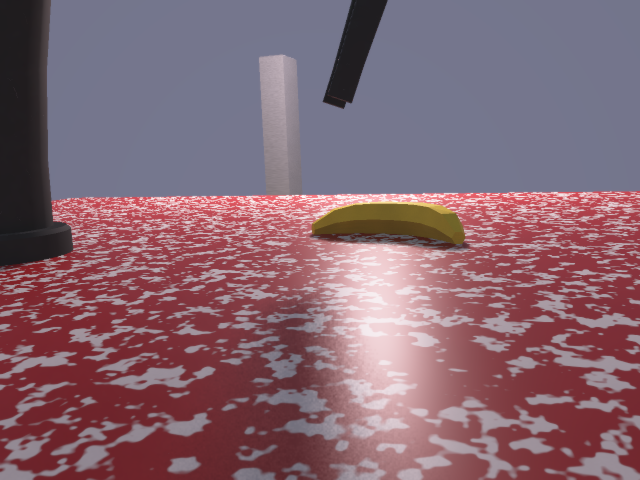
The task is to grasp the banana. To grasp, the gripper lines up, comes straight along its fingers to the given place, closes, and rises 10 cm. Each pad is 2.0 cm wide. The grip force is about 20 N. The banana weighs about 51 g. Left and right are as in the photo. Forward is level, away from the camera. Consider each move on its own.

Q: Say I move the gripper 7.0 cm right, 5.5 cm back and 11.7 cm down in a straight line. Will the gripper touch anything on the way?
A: Yes

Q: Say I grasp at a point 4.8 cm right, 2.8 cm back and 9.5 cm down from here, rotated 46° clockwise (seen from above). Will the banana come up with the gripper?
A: Yes.

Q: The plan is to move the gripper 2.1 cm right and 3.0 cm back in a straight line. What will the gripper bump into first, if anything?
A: Nothing

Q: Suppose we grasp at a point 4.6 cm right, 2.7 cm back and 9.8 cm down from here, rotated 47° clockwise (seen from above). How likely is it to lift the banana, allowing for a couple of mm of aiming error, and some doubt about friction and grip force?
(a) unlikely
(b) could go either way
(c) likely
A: c

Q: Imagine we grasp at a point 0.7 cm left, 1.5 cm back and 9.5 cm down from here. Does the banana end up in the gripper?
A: Yes.

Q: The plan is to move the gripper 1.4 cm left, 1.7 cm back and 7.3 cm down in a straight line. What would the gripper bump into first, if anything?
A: Nothing
